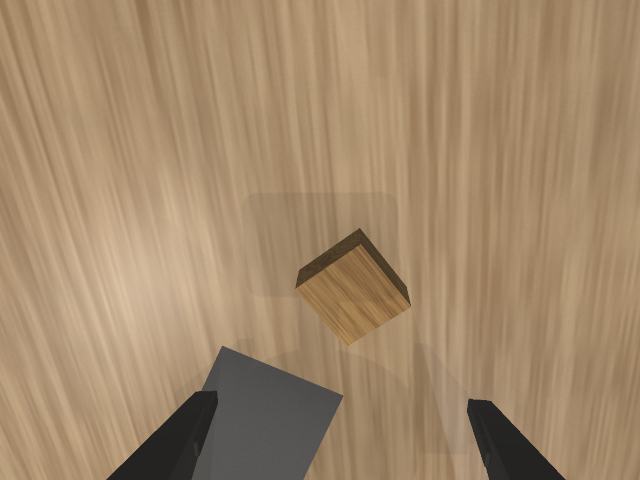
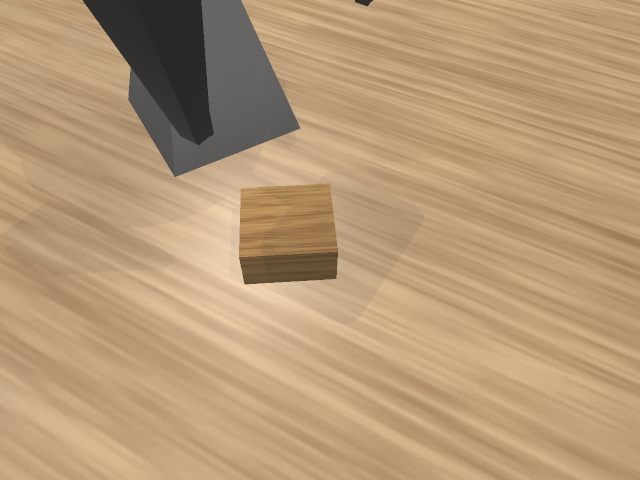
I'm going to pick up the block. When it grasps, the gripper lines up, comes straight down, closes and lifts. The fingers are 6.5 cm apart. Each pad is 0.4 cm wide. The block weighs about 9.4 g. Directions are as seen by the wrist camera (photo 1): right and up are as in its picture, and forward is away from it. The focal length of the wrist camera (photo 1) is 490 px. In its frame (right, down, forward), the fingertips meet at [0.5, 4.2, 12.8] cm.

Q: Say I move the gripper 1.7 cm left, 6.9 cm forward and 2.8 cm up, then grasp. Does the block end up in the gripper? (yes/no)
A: no
